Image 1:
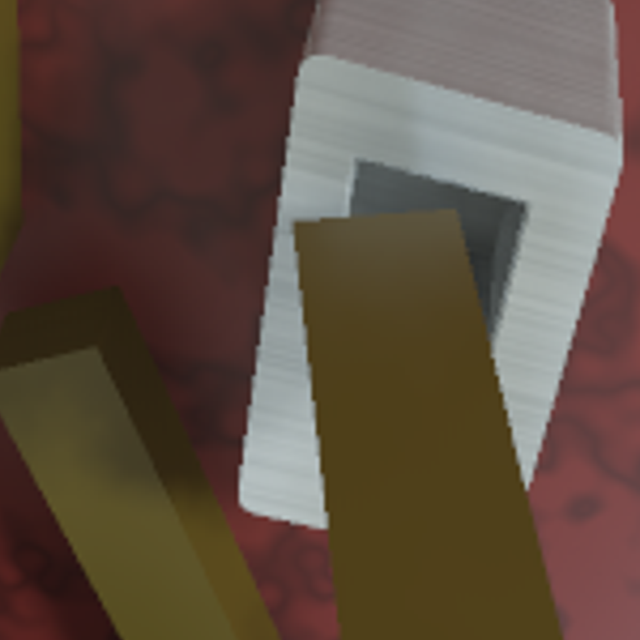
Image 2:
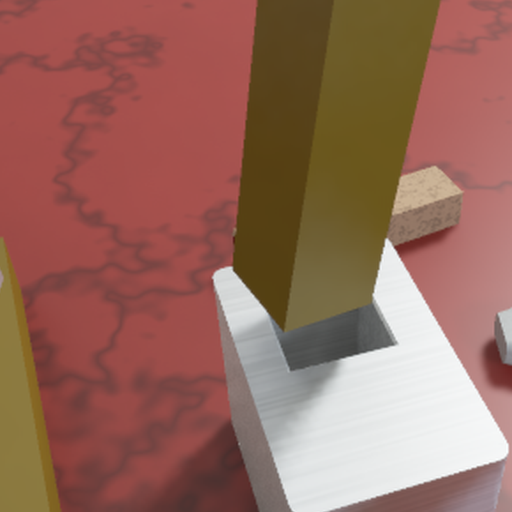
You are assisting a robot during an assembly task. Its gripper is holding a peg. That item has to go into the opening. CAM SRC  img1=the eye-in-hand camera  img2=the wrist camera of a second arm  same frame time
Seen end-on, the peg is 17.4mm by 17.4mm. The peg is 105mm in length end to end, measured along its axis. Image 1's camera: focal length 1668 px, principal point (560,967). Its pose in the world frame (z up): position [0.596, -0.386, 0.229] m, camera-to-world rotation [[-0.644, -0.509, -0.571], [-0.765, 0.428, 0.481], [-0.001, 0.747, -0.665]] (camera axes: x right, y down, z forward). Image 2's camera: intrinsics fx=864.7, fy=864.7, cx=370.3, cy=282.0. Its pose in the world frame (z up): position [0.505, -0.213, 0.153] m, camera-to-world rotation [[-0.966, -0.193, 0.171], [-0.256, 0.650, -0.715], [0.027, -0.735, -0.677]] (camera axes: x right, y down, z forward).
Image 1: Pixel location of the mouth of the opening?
(424,265)
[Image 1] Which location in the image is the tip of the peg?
(381,293)
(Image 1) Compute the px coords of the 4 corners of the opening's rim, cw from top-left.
(356,160), (526,206), (487,361), (328,321)
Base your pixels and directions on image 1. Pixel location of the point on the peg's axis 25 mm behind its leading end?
(403,417)
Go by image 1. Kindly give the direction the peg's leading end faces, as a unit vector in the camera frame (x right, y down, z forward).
[-0.16, -0.76, 0.63]
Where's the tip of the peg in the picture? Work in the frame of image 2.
(301,286)
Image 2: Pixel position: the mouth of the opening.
(326,319)
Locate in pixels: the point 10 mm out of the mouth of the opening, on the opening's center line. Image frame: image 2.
(326,277)
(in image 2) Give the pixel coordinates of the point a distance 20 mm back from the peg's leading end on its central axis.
(317,188)
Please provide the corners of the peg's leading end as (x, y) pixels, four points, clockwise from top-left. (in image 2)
(231,269), (316,246), (371,303), (284,332)
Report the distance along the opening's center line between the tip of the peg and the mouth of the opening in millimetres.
9.1 mm
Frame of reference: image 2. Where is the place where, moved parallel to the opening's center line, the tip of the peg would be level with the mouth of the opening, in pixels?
(302,324)
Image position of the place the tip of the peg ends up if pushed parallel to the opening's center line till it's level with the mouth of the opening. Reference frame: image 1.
(386,254)
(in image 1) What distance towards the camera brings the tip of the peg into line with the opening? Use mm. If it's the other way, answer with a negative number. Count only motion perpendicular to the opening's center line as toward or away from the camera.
-0.4
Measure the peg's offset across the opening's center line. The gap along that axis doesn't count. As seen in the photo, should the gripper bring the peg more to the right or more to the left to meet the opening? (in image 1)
It should bring it more to the right.
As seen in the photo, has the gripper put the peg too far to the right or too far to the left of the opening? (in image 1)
It has put it too far to the left.
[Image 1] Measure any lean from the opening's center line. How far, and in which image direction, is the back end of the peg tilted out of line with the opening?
9° to the right
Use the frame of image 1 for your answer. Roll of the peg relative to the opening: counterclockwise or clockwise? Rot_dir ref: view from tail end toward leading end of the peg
Counterclockwise
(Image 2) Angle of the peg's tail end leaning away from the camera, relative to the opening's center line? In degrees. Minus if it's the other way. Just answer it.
3
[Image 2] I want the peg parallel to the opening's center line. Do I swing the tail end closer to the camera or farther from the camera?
Closer
